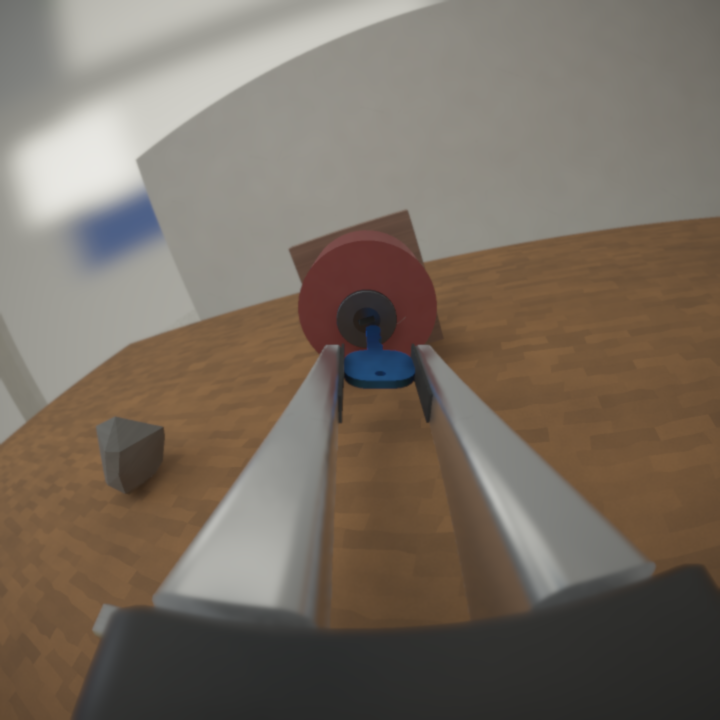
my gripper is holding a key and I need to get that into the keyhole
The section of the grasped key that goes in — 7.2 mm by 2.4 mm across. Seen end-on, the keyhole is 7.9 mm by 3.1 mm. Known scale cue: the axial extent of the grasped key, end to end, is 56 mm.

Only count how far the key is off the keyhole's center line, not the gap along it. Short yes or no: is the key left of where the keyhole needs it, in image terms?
No

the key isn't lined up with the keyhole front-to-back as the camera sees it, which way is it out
back, away from the camera

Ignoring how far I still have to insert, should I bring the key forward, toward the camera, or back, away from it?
I should bring it forward.

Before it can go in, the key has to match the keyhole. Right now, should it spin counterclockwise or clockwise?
counterclockwise

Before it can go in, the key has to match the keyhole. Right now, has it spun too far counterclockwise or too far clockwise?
clockwise
